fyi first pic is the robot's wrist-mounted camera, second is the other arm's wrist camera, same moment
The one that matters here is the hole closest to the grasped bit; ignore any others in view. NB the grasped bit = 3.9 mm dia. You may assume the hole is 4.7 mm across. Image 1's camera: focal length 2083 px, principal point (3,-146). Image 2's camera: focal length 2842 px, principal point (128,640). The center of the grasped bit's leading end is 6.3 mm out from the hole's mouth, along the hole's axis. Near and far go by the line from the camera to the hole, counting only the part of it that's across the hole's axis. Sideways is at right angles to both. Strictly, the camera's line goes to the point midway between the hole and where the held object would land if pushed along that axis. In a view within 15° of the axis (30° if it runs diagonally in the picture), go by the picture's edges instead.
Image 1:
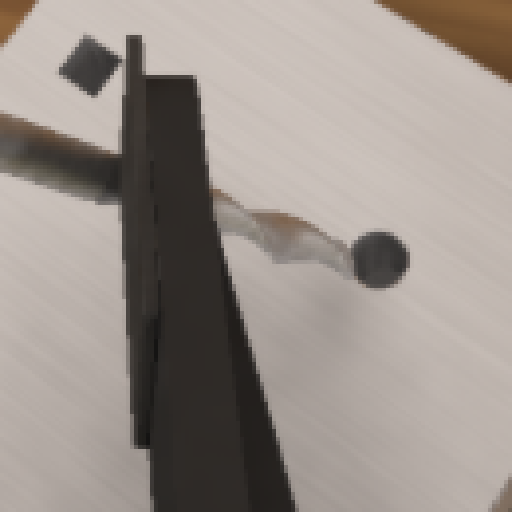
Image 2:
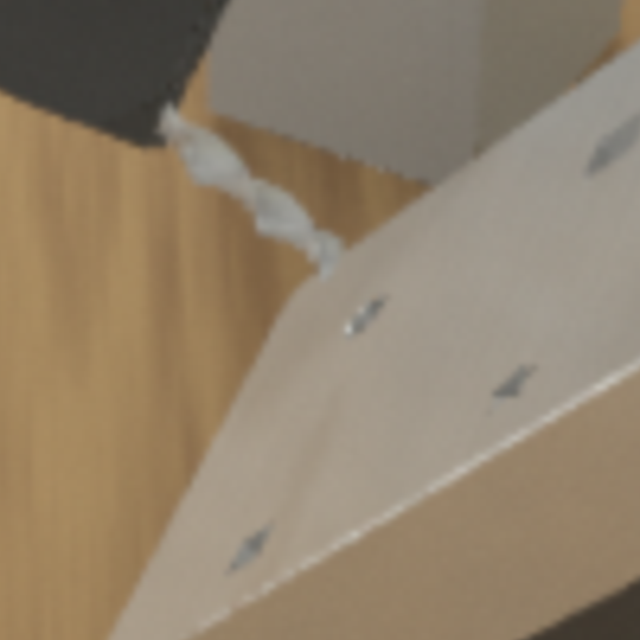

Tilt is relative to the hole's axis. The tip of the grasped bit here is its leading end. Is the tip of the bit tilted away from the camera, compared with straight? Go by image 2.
Yes
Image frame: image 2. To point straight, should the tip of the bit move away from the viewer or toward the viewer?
toward
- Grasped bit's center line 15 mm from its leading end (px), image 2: (233,181)
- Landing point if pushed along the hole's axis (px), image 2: (382,309)
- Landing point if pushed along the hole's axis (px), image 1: (347,278)
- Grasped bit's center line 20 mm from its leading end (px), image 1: (171,200)
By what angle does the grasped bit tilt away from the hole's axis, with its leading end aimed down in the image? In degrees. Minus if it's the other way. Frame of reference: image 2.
-3
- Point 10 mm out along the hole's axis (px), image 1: (372,226)
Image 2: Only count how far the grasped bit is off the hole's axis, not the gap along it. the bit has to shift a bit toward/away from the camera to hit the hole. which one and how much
away, 3 mm
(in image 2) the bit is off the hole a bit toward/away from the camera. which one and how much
toward, 3 mm
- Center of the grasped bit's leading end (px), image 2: (330,259)
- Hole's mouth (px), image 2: (365,316)
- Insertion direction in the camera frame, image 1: [0.21, 0.43, 0.88]
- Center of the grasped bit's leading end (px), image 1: (343,259)
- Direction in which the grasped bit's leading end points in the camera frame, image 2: [0.57, 0.31, 0.76]
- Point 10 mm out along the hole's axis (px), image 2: (282,237)
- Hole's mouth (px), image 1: (378,258)
